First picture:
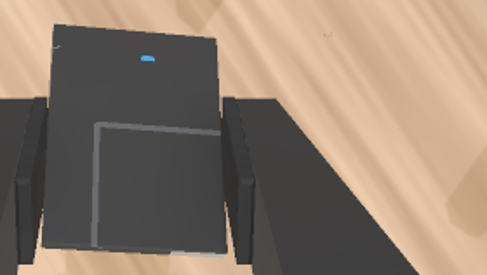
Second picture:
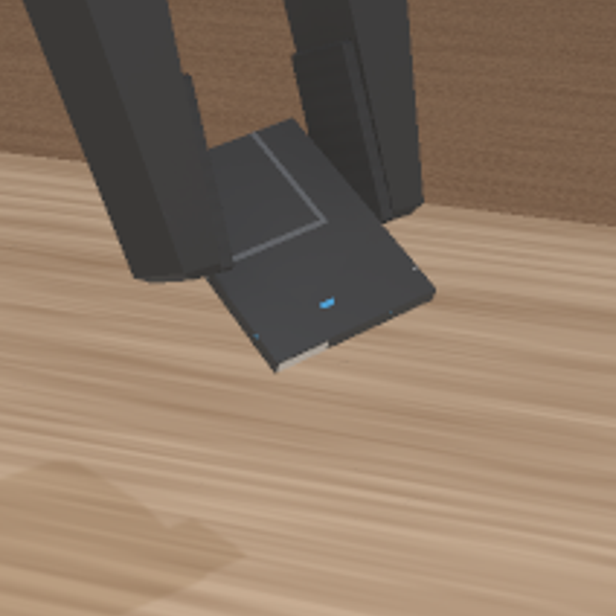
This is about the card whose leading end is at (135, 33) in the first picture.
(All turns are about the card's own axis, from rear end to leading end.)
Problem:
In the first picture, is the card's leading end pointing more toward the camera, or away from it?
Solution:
Away

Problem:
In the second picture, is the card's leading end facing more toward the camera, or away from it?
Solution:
Toward

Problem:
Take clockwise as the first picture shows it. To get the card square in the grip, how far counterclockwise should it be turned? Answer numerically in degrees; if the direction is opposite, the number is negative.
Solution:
10
